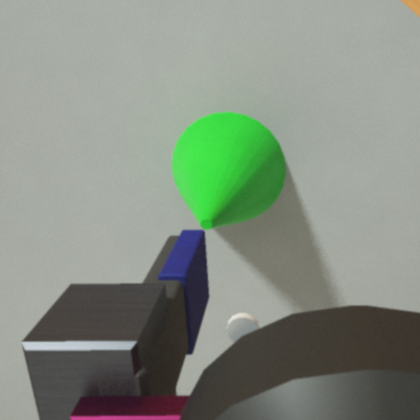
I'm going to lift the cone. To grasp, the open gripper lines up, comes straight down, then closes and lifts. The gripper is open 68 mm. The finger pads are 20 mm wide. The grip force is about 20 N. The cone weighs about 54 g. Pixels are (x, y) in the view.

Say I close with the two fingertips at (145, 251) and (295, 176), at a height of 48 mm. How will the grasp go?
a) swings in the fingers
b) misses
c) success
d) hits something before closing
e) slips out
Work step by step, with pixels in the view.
Way in: clear.
The fingers overlap it by 24 mm from their tips.
Width at the pads: 20 mm
Once gripped, the pads press on it about 20° from head-on.
Weight: about 54 g
Center of mass: (224, 181), 2 mm horizontally from the middle of where it's gripped
The pads can hold that.
Answer: c
